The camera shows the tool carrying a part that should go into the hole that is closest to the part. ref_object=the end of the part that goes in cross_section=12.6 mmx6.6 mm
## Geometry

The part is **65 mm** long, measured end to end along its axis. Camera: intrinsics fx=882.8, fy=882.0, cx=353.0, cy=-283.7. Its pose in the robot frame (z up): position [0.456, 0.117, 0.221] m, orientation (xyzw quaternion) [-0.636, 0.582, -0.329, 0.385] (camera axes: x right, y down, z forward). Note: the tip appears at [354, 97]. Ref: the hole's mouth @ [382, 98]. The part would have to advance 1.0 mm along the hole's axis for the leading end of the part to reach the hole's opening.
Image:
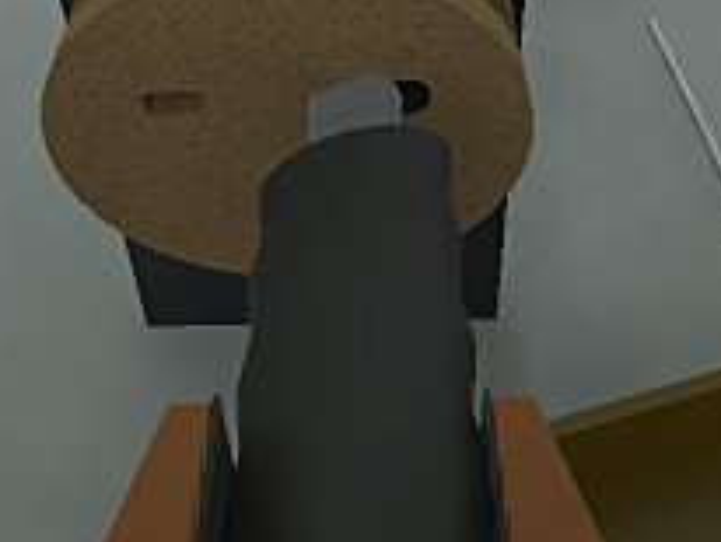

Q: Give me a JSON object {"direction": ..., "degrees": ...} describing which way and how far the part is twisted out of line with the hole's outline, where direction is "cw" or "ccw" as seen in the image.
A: {"direction": "ccw", "degrees": 25}
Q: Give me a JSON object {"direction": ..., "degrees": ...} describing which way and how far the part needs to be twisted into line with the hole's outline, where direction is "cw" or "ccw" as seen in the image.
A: {"direction": "cw", "degrees": 25}
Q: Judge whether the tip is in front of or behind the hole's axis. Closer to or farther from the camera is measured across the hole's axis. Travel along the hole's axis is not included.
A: In front
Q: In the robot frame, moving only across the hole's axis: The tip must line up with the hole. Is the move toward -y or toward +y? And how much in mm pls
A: -y, 3.9 mm
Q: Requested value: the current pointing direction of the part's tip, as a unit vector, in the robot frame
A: [0.98, 0.11, -0.14]
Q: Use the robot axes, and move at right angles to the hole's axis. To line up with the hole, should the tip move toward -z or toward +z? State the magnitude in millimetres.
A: -z, 1.6 mm
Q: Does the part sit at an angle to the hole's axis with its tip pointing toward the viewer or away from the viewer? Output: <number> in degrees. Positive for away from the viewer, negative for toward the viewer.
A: 8
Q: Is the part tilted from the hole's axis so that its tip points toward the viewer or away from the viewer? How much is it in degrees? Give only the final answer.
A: Away, 8 degrees
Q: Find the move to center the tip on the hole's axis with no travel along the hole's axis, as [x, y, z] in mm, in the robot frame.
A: [0.4, -3.9, -1.6]
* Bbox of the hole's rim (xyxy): [336, 81, 428, 114]
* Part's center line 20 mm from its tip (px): [354, 226]
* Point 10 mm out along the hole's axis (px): [384, 164]
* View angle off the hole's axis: 53 degrees
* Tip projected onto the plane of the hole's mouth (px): [354, 91]
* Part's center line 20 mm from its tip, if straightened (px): [354, 241]
